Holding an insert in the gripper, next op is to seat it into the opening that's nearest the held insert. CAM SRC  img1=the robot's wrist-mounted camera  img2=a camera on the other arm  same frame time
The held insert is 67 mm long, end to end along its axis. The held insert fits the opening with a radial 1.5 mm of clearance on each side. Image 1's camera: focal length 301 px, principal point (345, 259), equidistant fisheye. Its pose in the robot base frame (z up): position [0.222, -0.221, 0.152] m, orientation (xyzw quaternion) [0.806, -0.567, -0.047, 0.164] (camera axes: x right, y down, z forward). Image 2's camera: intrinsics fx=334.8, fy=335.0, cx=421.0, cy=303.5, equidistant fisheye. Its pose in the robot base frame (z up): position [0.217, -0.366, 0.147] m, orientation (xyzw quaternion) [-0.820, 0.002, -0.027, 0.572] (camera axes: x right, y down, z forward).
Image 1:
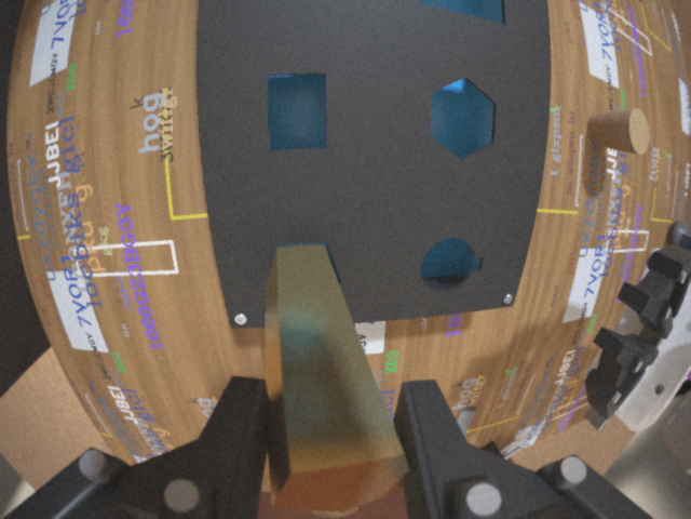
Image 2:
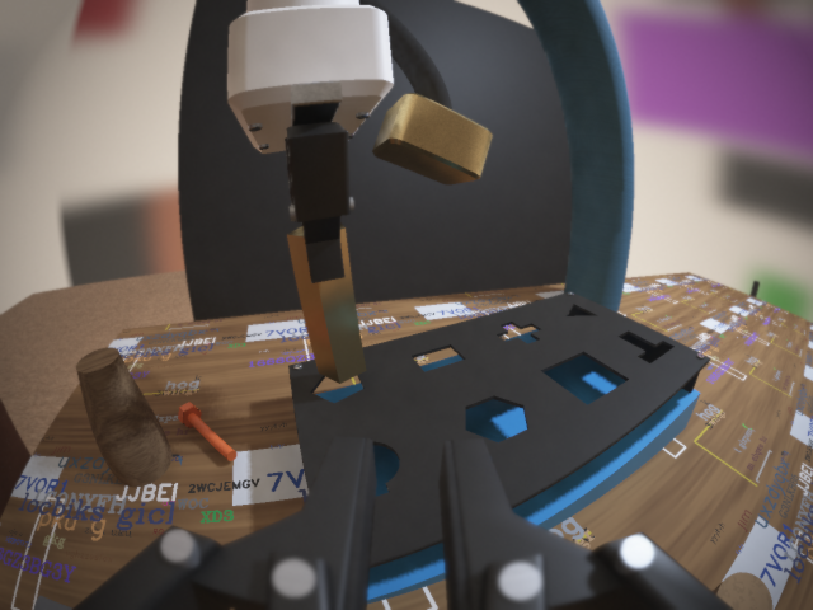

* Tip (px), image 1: (301, 274)
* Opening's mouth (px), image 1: (303, 273)
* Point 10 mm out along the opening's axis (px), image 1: (303, 288)
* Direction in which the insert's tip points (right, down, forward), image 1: [-0.21, -0.43, 0.88]
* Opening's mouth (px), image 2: (337, 385)
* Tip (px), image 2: (343, 366)
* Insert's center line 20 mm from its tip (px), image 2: (335, 331)
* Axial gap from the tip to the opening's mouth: 9.3 mm
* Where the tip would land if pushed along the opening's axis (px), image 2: (346, 382)
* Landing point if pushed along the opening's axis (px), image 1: (302, 262)
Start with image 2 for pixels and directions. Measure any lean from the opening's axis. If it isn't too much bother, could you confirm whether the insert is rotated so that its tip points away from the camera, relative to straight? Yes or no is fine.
Yes
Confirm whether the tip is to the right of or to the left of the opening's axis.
Right
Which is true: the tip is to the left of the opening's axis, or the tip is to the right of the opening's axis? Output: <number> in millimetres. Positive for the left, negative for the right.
-4.5
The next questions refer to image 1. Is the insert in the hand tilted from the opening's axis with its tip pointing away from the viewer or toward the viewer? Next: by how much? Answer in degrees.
Toward, 0.4°
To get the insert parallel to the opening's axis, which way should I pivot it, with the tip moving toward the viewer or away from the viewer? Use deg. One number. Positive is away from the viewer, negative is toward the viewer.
0.4
